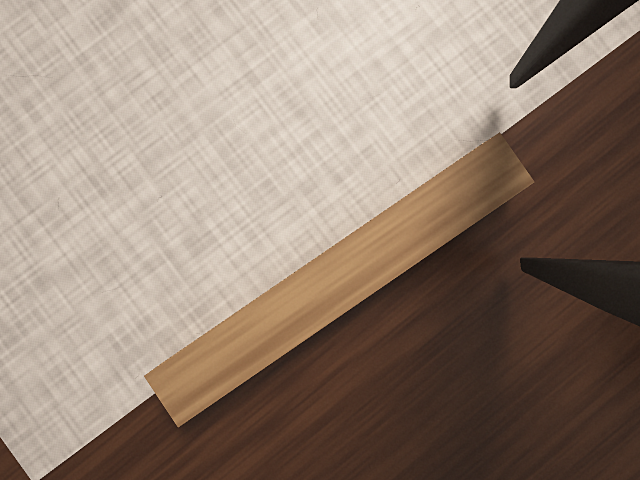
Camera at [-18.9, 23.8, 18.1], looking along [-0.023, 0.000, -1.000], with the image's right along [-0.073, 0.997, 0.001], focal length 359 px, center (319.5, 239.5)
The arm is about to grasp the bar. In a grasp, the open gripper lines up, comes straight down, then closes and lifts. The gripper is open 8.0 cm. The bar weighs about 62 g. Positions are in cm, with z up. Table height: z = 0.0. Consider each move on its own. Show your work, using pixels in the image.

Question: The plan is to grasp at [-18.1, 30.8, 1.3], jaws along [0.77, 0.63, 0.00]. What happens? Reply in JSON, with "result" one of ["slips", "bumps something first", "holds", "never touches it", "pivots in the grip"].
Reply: Open fingertips: [418, 207] and [518, 347]
Their height above the table: 1.3 cm
Way in: a finger hits the bar at [418, 207].
Answer: {"result": "bumps something first"}

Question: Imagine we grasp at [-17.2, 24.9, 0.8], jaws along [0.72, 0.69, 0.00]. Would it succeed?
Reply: Open fingertips: [286, 221] and [392, 349]
Their height above the table: 0.8 cm
Way in: clear.
The fingers overlap it by 1.2 cm from their tips.
Width at the pads: 2.7 cm
Once gripped, the pads press on it about 5° from head-on.
Weight: about 62 g
Center of mass: [339, 276], 0.3 cm horizontally from the middle of where it's gripped
The pads can hold that.
Answer: Yes

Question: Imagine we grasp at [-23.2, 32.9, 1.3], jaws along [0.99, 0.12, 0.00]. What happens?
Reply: Open fingertips: [513, 88] and [524, 257]
Their height above the table: 1.3 cm
Way in: clear.
The fingers overlap it by 0.6 cm from their tips.
They meet a corner or a slope.
That's too steep for friction to hold.
Answer: It slips out as the fingers close.

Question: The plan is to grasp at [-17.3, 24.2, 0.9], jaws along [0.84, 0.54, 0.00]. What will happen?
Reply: Open fingertips: [286, 208] and [366, 355]
Their height above the table: 0.9 cm
Way in: clear.
The fingers overlap it by 1.0 cm from their tips.
Width at the pads: 2.7 cm
Once gripped, the pads press on it about 5° from head-on.
Weight: about 62 g
Center of mass: [339, 276], 0.7 cm horizontally from the middle of where it's gripped
The pads can hold that.
Answer: It's held firmly, and lifts cleanly.

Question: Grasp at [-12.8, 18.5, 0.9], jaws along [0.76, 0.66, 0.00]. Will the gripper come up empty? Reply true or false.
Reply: Open fingertips: [149, 299] and [249, 435]
Their height above the table: 0.9 cm
Way in: clear.
The fingers overlap it by 1.0 cm from their tips.
Width at the pads: 2.7 cm
Once gripped, the pads press on it head-on.
Weight: about 62 g
Center of mass: [339, 276], 7.9 cm horizontally from the middle of where it's gripped
The pads can hold that.
Answer: false
